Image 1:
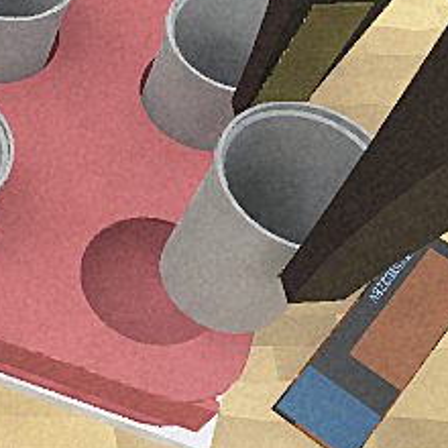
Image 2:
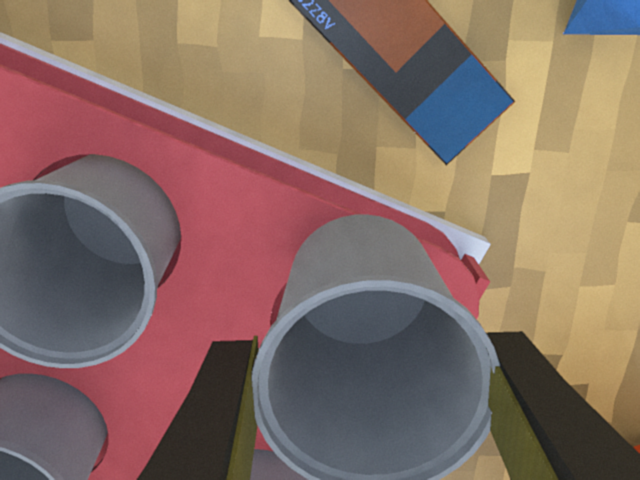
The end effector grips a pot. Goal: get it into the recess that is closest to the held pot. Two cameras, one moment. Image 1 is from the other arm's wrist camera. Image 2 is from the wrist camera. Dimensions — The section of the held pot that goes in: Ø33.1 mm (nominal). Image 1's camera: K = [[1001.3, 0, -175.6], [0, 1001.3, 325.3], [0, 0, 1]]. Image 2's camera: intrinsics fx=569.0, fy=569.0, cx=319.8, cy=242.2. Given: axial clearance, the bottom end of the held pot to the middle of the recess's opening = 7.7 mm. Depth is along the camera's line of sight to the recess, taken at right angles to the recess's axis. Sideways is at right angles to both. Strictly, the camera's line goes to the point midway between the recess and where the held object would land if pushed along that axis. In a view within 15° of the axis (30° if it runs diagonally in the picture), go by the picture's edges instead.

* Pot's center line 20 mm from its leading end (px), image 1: (258, 234)
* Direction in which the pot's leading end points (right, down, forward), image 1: [-0.04, 0.44, 0.90]
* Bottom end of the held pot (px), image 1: (224, 275)
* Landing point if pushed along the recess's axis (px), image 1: (213, 288)
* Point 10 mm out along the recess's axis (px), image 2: (346, 346)
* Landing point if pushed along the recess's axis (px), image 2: (358, 269)
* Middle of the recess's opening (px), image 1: (152, 279)
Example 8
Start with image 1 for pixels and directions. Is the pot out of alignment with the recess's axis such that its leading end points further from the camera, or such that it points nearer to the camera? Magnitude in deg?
3° nearer
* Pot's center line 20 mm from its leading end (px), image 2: (366, 322)
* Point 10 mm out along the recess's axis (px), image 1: (164, 261)
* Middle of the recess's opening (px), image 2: (344, 325)
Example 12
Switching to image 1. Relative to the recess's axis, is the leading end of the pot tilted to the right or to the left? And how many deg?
1° left
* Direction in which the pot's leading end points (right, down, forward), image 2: [0.02, -0.33, 0.94]
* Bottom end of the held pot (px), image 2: (361, 282)
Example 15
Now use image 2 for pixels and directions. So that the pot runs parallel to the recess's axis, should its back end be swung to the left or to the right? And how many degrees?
1° right
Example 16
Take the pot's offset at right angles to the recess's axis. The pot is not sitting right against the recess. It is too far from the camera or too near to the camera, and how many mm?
Too near to the camera, by 15.1 mm.
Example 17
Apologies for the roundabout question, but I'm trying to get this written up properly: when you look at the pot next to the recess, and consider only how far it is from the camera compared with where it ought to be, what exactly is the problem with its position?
It's too close to the camera
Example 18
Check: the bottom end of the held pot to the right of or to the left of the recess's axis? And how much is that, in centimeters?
0.53 cm right
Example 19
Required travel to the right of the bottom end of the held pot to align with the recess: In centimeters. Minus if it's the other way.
-0.53
